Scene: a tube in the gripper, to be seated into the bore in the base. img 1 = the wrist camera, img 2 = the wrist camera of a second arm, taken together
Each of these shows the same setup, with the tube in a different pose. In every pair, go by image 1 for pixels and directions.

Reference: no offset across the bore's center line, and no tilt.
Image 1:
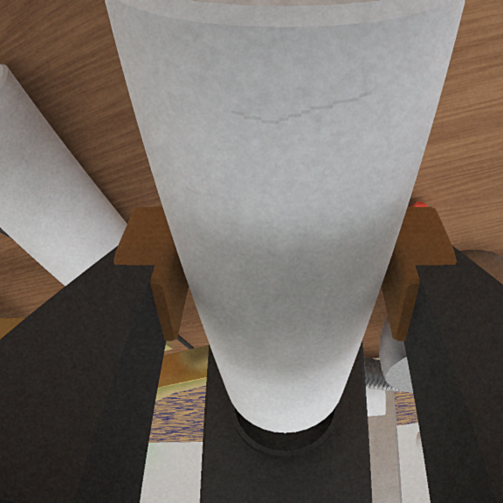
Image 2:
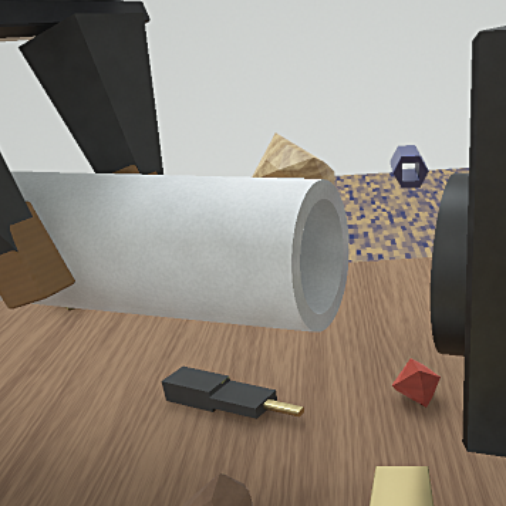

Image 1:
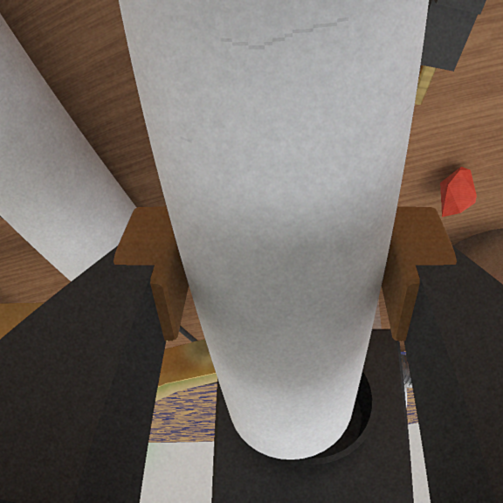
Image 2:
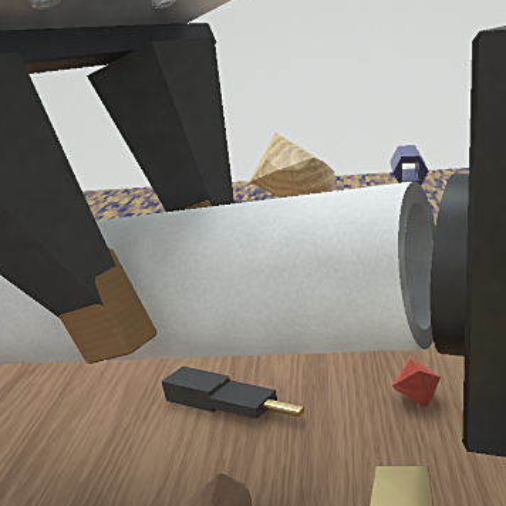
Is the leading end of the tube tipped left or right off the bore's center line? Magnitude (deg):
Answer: right, 2 deg

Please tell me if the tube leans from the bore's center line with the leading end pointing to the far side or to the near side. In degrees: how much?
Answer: near side, 8 deg

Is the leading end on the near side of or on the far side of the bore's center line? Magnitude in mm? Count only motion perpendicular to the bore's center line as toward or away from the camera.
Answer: near side, 2.4 mm

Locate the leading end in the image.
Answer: (290, 400)

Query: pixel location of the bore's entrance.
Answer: (312, 399)

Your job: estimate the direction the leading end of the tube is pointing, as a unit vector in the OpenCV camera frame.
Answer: [0.03, 0.67, 0.74]
